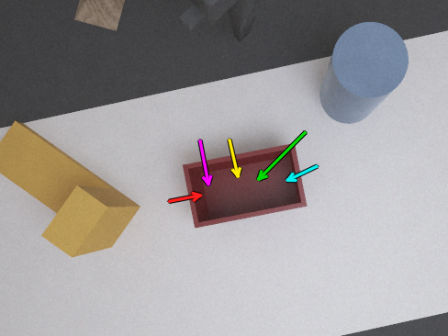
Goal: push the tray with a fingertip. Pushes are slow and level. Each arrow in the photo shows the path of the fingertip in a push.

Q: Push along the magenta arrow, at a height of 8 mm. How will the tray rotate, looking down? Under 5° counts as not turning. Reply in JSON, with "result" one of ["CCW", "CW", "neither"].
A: {"result": "CCW"}
